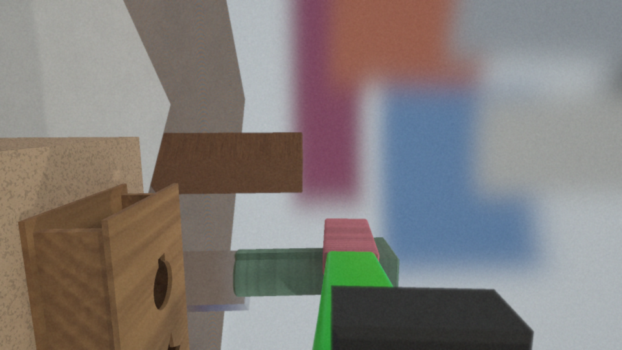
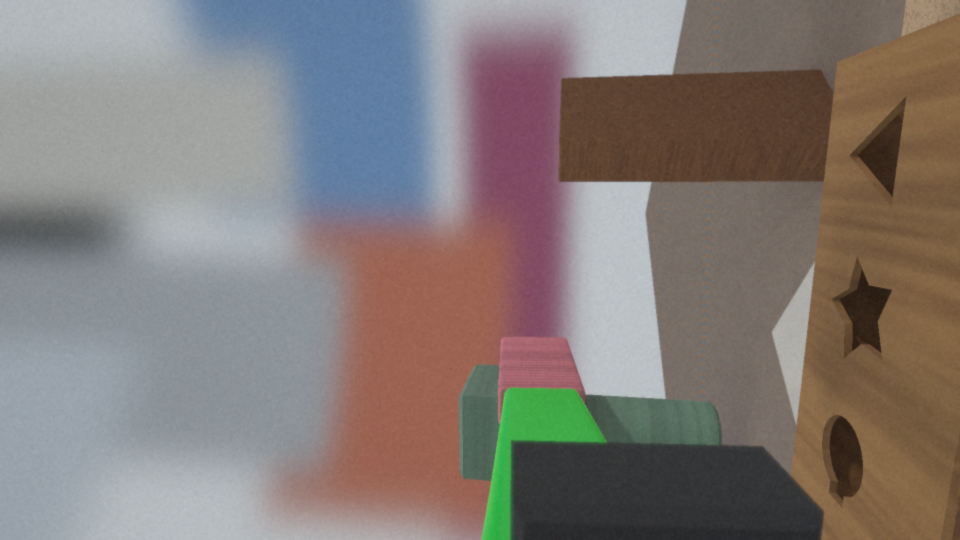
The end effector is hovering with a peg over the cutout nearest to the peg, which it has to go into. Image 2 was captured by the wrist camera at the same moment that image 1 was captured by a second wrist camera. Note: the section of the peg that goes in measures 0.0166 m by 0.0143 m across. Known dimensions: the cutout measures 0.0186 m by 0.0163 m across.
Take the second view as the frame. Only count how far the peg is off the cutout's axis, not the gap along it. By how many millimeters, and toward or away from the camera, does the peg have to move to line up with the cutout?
4.9 mm toward the camera.
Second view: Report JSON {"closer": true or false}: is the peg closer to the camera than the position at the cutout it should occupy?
{"closer": false}
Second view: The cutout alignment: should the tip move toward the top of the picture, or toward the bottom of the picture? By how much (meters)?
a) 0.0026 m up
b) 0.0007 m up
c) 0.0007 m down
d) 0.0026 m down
d
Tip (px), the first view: (236,276)
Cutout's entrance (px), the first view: (163,284)
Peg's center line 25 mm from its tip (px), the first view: (304,274)
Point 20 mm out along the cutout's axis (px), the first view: (222,283)
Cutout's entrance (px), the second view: (841,455)
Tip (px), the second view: (713,434)
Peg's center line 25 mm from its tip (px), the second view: (600,426)
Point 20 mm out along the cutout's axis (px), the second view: (739,448)
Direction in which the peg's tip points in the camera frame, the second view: [0.99, 0.02, -0.15]
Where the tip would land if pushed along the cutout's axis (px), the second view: (828,441)
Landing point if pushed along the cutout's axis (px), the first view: (169,277)
